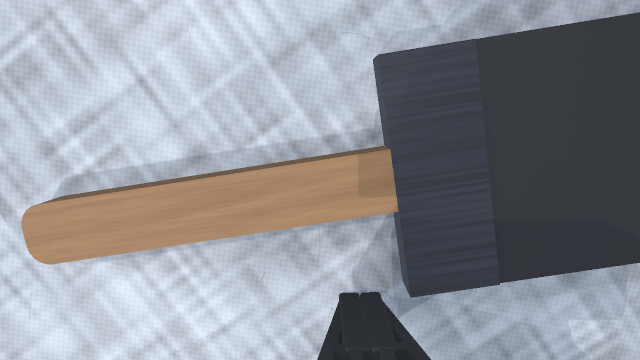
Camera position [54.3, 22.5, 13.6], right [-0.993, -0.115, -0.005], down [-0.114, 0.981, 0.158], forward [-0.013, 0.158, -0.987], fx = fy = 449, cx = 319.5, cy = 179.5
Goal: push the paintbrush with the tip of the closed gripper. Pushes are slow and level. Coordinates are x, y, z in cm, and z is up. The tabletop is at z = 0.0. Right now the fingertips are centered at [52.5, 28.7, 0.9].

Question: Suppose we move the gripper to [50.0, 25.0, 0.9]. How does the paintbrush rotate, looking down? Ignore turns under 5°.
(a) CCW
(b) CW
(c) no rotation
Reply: a

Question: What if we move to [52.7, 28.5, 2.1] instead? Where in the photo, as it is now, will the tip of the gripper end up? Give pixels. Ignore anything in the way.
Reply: [357, 336]
